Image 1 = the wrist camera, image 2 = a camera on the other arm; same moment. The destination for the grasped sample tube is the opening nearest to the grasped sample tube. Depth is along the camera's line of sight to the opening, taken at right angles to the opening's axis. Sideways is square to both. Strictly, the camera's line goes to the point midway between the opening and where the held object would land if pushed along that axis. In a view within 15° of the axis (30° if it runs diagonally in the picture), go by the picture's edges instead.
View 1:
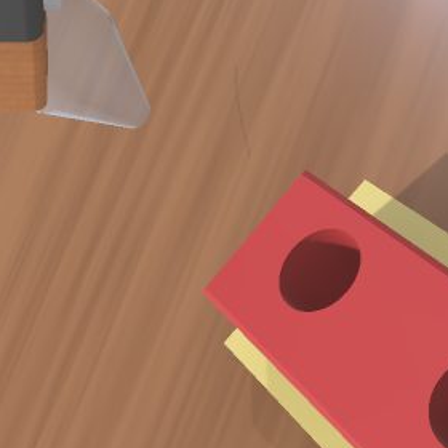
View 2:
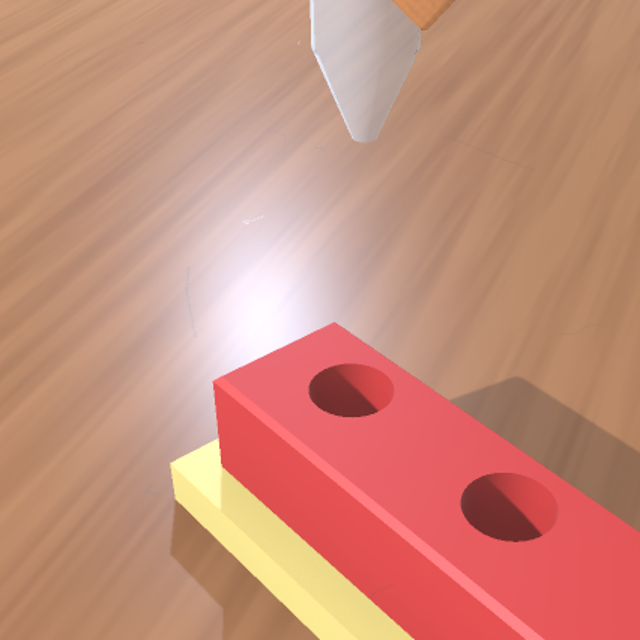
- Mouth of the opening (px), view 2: (351, 389)
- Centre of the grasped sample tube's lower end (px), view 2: (364, 136)
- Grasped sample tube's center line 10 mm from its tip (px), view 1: (92, 78)
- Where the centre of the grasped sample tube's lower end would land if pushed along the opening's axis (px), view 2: (359, 392)
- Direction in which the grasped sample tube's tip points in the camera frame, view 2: [0.00, 0.73, 0.69]
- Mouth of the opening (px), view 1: (318, 269)
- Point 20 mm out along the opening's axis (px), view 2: (352, 305)
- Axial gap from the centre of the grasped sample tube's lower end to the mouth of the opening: 53.2 mm
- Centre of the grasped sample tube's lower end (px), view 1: (139, 115)
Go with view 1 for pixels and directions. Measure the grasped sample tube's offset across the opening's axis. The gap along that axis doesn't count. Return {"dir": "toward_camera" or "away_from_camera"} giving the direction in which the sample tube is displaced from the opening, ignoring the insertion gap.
{"dir": "toward_camera"}
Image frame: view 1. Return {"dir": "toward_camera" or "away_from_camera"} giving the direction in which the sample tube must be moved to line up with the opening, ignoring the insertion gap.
{"dir": "away_from_camera"}
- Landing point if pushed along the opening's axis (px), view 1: (326, 271)
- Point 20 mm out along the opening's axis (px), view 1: (257, 219)
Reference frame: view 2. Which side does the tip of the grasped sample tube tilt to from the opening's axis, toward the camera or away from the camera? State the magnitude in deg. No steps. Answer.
Away, 1 degree
